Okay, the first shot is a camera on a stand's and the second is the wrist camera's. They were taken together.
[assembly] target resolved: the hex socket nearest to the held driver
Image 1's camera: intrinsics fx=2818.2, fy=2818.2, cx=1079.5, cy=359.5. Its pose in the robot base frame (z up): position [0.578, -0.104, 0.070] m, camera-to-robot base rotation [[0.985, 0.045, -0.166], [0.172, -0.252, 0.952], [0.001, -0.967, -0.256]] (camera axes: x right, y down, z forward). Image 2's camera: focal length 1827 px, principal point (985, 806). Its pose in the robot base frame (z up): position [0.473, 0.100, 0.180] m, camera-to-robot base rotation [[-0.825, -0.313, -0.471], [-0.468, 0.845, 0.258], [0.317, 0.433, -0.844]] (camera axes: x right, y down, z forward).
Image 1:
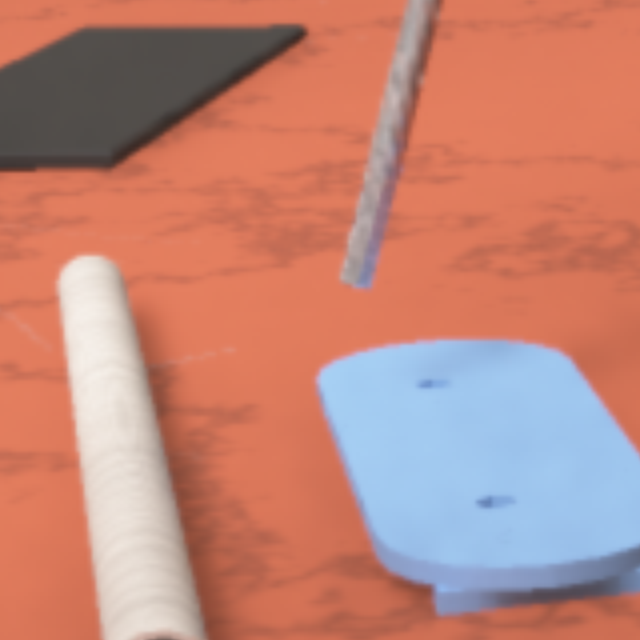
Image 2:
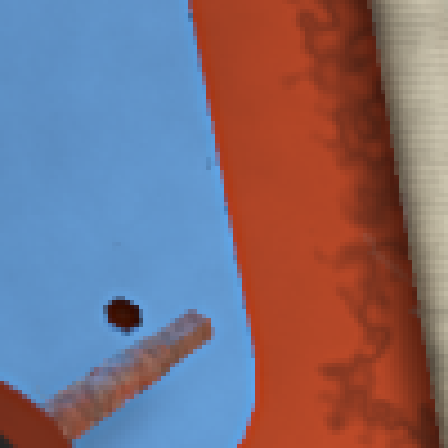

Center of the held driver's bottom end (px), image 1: (354, 285)
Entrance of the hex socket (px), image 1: (433, 384)
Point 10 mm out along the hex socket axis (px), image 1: (427, 282)
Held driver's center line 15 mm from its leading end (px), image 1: (393, 130)
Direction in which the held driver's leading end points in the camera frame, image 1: [-0.27, 0.95, 0.13]
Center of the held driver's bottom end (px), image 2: (196, 327)
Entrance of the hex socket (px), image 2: (122, 316)
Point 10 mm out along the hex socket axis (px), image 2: (113, 340)
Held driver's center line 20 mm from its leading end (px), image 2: (102, 391)
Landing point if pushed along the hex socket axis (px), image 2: (201, 303)
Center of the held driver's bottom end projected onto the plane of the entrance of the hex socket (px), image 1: (362, 392)
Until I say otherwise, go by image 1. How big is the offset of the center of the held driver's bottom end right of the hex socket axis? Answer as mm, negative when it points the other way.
-6.6
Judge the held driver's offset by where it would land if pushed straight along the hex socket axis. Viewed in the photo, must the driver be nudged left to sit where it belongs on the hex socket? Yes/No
No
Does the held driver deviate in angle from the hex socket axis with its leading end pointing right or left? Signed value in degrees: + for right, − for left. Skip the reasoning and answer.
-17
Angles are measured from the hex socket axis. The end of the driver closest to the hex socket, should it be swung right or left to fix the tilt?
It should be swung right.
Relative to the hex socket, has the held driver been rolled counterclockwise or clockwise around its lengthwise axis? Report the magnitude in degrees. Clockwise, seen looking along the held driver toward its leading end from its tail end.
Unclear from this view: probably between 9° clockwise and 21° counterclockwise. I'd look again from closer, or from another side.
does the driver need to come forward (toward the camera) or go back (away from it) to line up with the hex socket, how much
back, 1.3 mm
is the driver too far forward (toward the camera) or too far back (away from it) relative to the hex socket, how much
too far forward, 1.3 mm
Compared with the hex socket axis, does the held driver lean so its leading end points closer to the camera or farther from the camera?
Closer
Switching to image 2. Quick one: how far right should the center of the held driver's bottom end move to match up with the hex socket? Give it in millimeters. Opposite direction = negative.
-6.7
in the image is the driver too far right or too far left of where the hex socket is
too far right
